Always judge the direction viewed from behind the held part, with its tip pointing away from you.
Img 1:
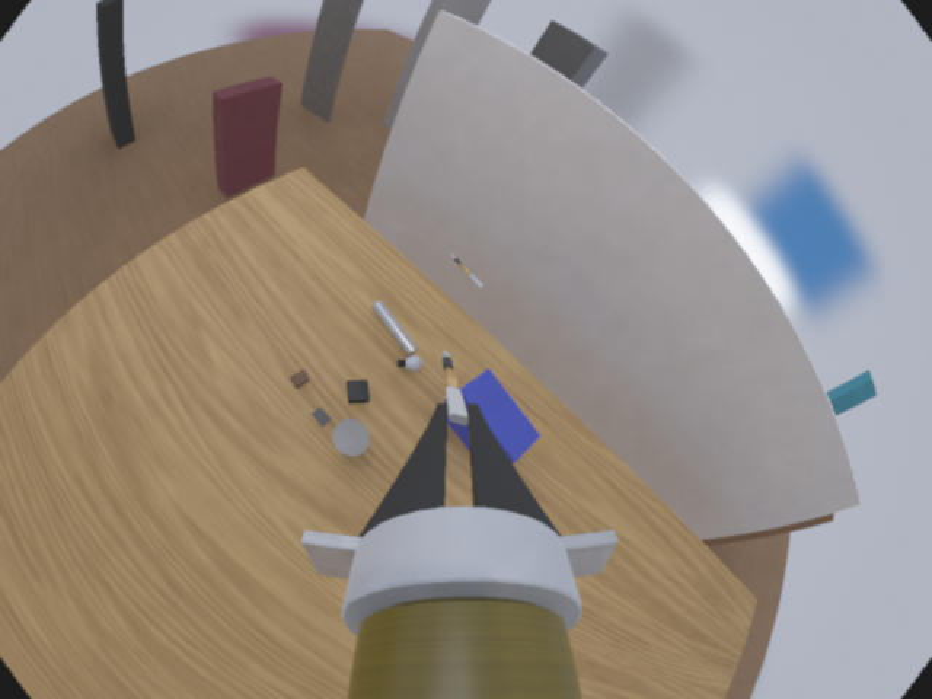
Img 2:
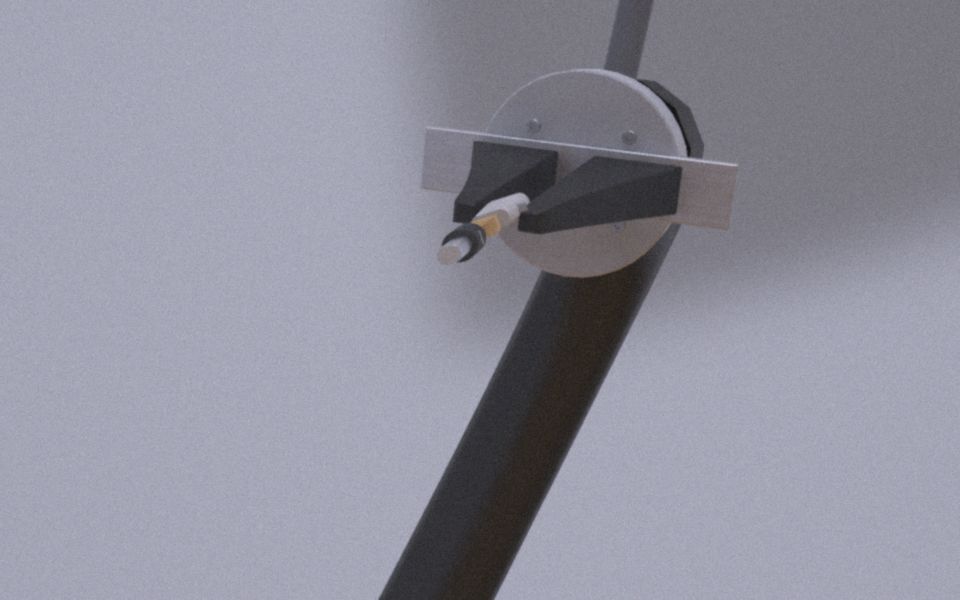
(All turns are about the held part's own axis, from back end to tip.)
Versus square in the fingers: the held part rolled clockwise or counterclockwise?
clockwise
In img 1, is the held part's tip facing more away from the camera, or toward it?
away
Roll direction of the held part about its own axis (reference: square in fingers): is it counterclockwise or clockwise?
clockwise
